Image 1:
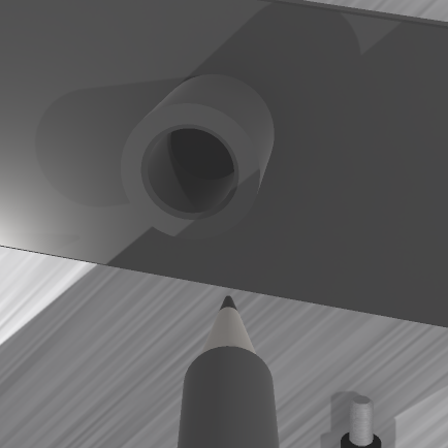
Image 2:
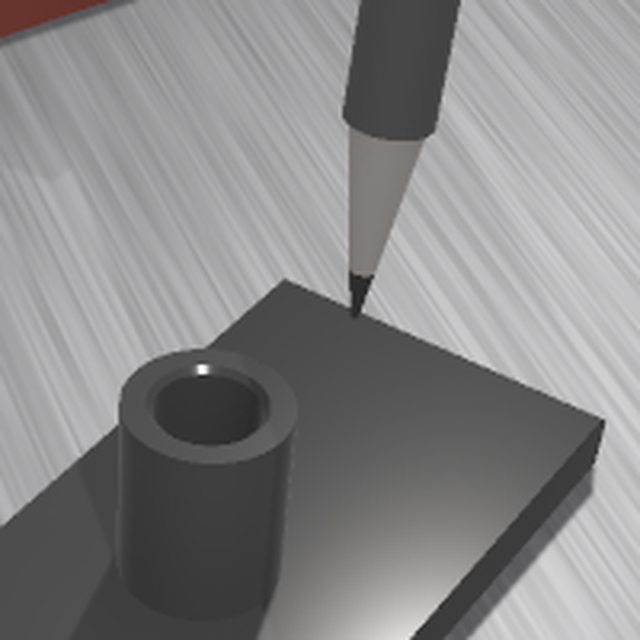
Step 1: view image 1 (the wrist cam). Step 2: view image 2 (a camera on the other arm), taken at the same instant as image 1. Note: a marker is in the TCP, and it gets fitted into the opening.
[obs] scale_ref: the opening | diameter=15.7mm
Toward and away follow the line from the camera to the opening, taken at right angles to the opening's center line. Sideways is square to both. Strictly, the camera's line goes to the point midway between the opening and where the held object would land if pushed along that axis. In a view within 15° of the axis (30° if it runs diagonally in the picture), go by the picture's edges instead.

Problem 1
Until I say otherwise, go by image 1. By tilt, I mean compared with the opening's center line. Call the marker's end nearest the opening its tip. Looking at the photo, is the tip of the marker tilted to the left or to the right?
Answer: To the left.

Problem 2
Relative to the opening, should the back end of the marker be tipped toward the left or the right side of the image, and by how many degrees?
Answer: Toward the left side, 7 degrees

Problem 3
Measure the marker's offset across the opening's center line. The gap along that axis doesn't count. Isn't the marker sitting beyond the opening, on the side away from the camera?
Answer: Yes

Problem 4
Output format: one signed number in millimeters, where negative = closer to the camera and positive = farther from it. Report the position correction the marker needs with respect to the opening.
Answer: -11.8
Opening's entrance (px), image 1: (189, 172)
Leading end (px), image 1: (228, 298)
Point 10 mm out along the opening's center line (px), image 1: (179, 189)
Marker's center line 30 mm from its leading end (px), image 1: (228, 395)
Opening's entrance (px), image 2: (208, 404)
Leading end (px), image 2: (354, 315)
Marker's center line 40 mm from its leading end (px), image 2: (406, 22)
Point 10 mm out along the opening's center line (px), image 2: (211, 346)
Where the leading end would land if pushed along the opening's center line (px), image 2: (343, 406)
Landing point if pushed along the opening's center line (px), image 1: (239, 263)
